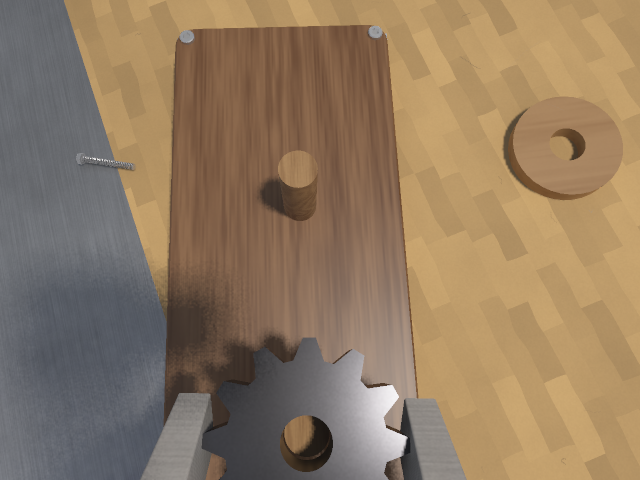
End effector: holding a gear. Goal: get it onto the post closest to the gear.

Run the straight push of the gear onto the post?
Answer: Yes. It's lined up and straight, so push it straight on.
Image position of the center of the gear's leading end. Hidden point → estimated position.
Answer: x=306, y=434
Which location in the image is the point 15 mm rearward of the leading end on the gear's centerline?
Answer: x=306, y=442
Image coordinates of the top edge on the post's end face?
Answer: x=307, y=408
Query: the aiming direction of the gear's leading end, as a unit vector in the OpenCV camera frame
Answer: [-0.02, 0.24, 0.97]
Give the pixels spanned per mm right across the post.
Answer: 3.5
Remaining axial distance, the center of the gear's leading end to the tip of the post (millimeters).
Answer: Unclear when looking along the axis: probably 0 to 16 mm. A look from the side would help.
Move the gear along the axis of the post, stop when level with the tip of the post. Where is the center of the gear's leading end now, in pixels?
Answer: x=306, y=432
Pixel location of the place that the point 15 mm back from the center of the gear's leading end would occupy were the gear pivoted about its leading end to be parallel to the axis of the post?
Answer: x=306, y=442
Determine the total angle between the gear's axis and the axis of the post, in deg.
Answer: 0°
